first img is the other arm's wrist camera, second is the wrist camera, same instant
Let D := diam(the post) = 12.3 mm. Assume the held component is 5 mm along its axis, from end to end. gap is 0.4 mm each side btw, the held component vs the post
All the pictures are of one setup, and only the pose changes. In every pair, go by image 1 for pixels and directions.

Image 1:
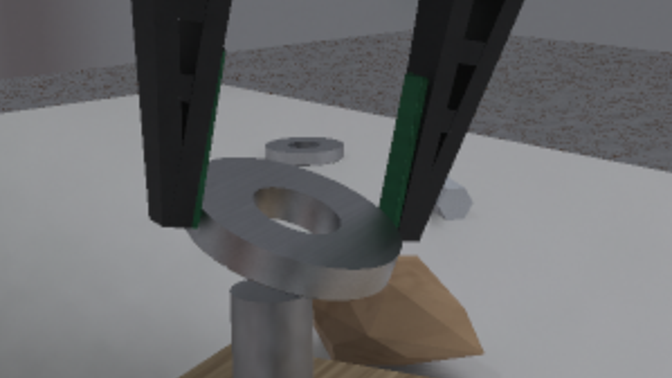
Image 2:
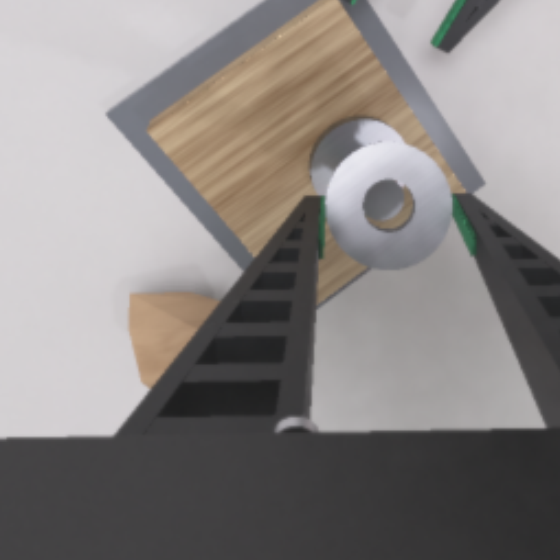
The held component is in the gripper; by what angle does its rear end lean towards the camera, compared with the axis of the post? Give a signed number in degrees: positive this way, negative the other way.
10.4
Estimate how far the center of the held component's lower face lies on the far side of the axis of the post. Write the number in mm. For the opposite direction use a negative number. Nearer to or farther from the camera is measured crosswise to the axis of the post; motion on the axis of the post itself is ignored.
-1.9
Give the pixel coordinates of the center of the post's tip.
(271, 289)
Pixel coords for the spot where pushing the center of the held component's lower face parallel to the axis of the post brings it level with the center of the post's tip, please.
(287, 293)

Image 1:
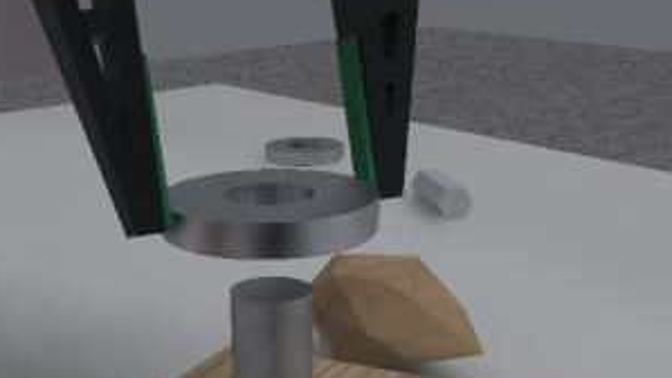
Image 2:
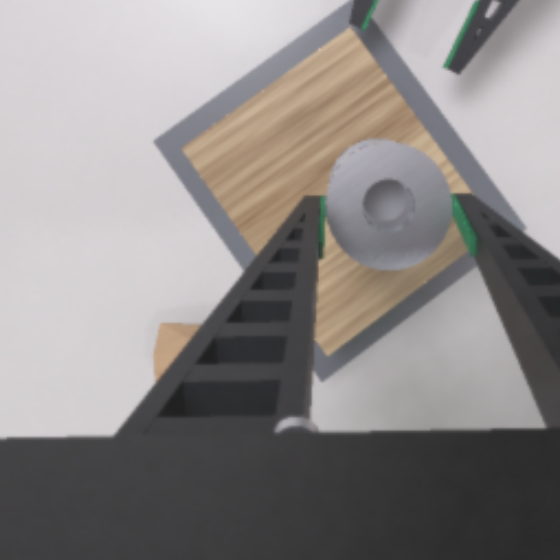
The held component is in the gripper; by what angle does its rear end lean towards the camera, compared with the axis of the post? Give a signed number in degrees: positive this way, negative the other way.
0.0
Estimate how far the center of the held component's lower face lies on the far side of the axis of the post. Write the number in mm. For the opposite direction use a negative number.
0.0
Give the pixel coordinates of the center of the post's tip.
(271, 289)
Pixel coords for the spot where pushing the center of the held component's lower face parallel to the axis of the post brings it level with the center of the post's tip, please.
(271, 289)

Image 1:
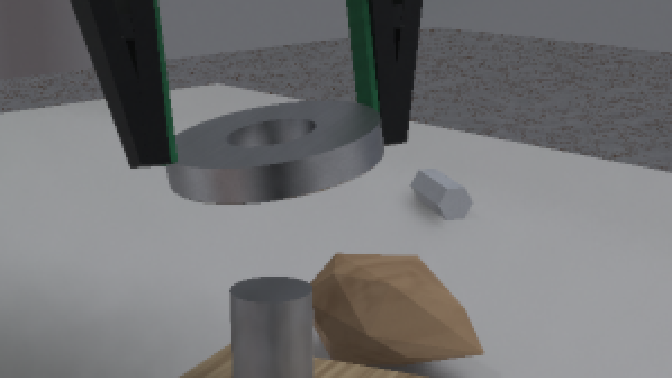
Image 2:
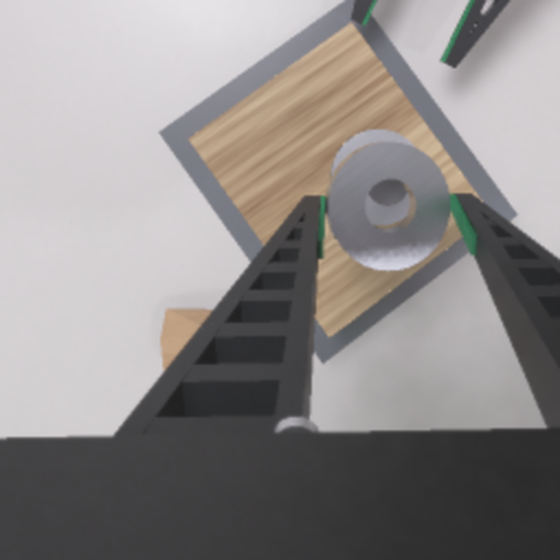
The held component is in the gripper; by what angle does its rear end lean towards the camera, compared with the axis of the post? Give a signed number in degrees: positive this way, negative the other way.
4.2
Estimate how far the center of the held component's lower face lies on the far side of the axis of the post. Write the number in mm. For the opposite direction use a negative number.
3.9
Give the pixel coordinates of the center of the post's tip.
(271, 289)
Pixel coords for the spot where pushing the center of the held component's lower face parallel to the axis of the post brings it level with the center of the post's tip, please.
(278, 280)

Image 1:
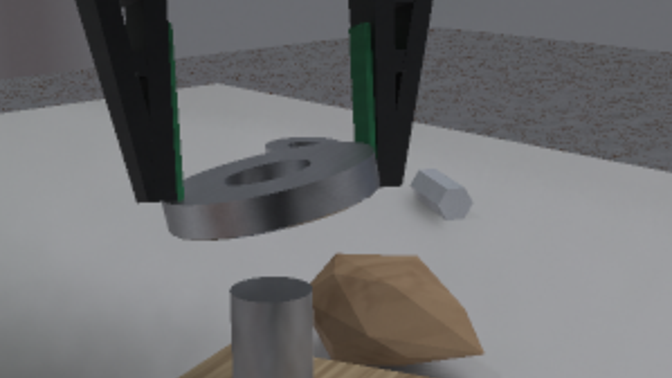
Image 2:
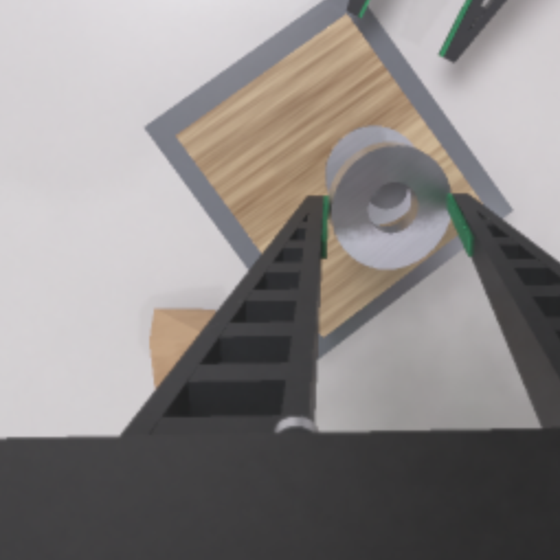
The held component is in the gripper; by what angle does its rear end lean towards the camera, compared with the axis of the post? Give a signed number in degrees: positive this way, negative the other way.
-2.2
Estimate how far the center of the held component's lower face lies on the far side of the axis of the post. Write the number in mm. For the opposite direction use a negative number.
2.4
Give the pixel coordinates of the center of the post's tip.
(271, 289)
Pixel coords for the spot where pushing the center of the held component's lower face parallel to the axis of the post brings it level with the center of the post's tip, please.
(276, 284)
